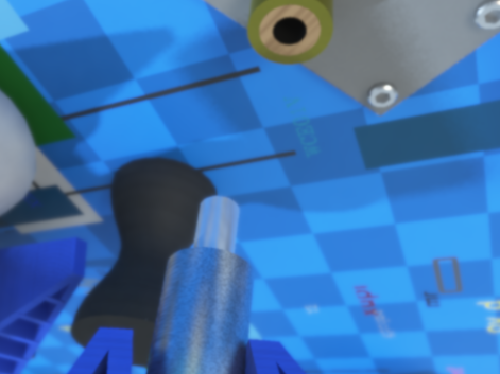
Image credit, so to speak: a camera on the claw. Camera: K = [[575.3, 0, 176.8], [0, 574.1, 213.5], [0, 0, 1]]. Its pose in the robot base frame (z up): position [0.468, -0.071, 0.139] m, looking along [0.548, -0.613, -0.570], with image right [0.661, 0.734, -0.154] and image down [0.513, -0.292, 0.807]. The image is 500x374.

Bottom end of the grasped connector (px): (220, 203)
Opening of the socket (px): (289, 31)
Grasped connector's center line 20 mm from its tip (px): (201, 335)
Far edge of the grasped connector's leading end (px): (220, 211)
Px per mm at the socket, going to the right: 5.9
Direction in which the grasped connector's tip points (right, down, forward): [0.16, -0.80, 0.58]
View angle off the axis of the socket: 37°
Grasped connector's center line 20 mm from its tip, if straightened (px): (201, 336)
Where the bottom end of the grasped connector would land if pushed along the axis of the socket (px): (243, 39)
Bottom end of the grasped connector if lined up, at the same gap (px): (278, 199)

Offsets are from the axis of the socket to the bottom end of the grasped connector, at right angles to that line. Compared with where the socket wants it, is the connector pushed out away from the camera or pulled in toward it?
Pushed out

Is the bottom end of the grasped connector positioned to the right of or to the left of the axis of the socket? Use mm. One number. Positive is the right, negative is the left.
-7.7

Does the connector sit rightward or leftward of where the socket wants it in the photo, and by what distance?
Leftward, 7.7 mm

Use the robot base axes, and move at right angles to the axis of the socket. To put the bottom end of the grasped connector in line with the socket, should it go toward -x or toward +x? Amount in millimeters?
+x, 3.2 mm

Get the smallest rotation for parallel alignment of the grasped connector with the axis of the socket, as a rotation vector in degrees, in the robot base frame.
[0, 1, 0]

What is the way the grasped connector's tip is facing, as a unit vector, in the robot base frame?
[0.01, 0.00, -1.00]

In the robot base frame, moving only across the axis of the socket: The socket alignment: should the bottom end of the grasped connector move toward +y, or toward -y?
+y

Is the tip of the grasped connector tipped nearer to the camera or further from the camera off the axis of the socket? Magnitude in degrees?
Further, 1°

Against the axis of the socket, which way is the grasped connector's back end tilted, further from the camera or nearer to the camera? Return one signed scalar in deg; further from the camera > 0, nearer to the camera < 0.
-1
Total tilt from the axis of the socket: 1°
